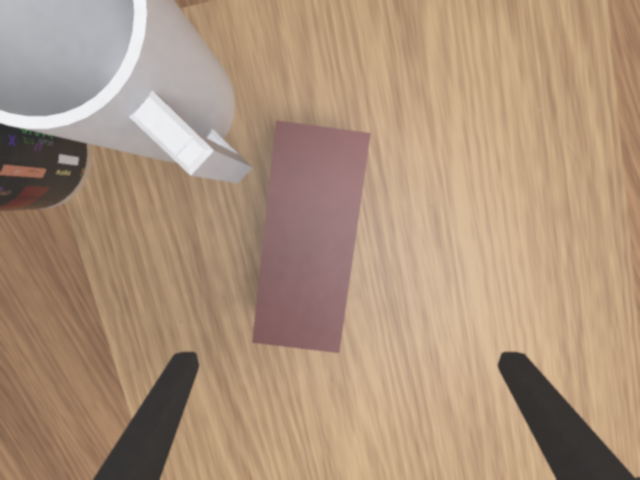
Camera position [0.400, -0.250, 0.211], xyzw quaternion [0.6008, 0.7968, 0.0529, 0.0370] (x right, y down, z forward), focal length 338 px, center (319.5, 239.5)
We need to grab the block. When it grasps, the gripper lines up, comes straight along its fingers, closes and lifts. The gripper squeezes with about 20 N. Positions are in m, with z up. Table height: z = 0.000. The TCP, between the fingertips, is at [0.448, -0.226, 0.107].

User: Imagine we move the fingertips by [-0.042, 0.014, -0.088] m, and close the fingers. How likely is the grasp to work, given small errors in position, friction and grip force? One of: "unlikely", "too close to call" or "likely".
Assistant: unlikely
